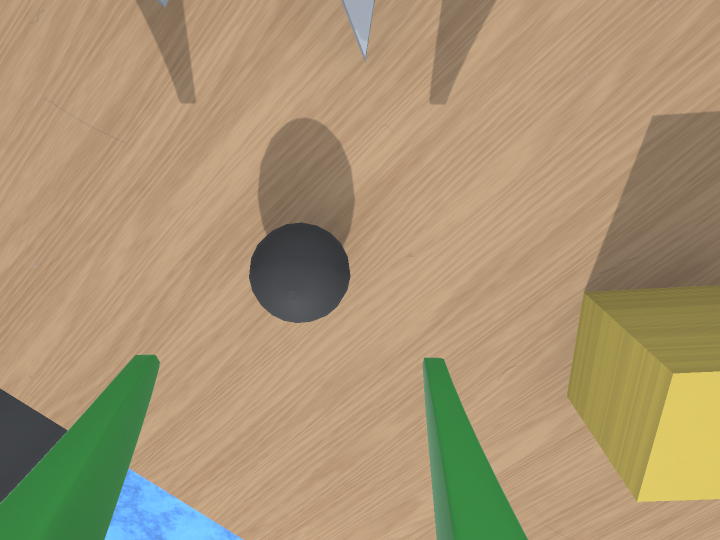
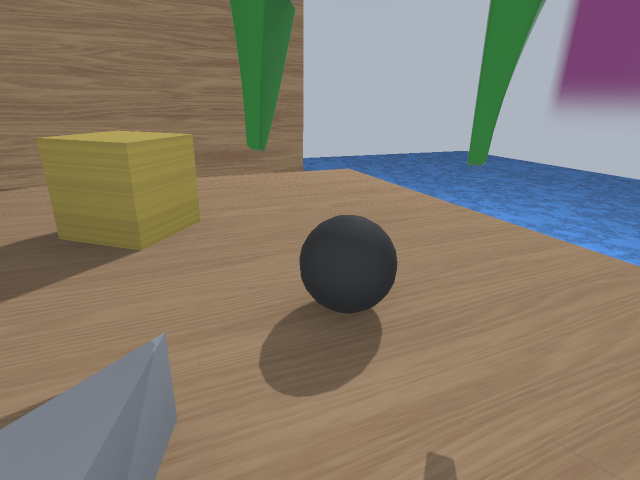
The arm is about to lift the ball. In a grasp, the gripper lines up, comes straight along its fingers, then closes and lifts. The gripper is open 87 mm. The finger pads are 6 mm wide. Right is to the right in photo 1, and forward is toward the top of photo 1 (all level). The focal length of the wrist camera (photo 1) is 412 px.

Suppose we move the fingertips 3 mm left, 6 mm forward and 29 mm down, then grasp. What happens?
It slips out of the fingers as they lift.
